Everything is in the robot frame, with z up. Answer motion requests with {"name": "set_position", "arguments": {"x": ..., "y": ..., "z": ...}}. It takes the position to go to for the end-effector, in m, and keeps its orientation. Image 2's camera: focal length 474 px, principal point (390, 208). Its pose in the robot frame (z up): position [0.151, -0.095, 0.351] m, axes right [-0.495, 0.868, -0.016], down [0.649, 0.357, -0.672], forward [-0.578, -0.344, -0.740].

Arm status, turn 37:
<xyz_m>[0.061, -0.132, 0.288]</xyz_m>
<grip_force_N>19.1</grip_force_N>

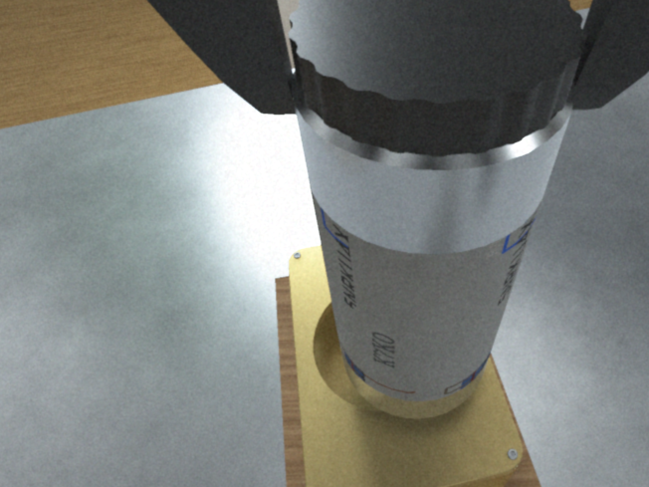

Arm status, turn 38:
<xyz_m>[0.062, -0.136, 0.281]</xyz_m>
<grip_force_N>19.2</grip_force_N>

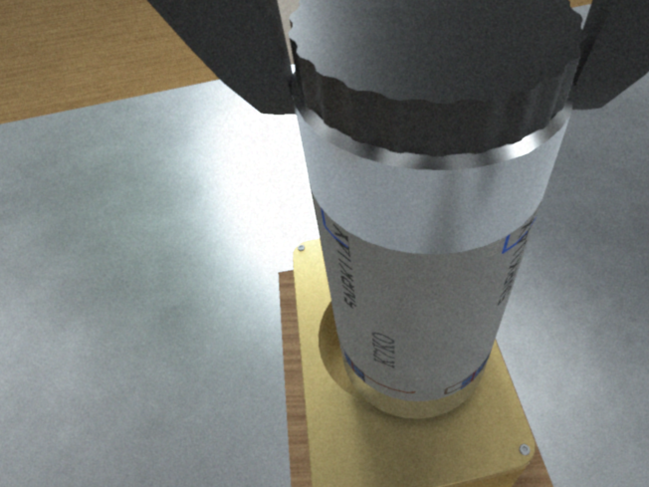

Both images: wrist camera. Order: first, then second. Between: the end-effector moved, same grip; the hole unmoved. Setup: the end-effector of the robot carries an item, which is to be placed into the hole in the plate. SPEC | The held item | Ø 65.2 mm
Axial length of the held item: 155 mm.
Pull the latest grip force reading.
19.2 N

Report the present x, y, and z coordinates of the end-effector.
[0.062, -0.136, 0.281]
